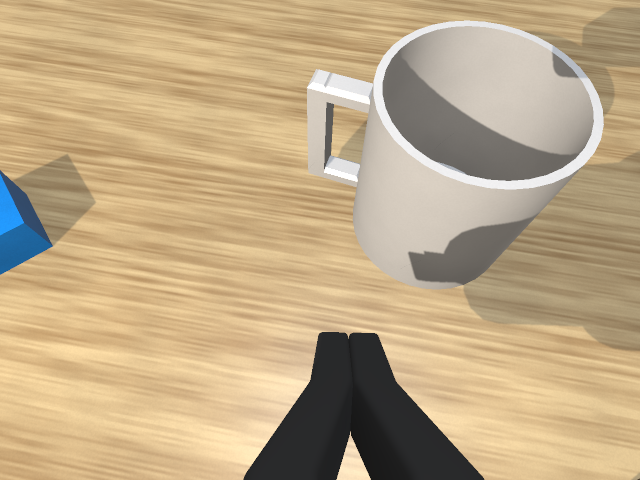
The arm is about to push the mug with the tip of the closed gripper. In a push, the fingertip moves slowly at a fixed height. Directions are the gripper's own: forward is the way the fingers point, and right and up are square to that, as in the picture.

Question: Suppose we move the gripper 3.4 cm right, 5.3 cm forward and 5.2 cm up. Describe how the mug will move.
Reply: It slides along with almost no turn.

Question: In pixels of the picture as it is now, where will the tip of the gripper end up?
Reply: [431, 172]

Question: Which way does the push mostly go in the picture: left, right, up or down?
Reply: up

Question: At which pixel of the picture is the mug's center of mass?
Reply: [434, 175]

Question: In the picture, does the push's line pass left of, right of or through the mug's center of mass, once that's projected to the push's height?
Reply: Through it

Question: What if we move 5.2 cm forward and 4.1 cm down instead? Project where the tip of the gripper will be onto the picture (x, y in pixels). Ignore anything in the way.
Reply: [337, 368]

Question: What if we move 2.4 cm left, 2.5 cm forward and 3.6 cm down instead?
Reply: [280, 400]
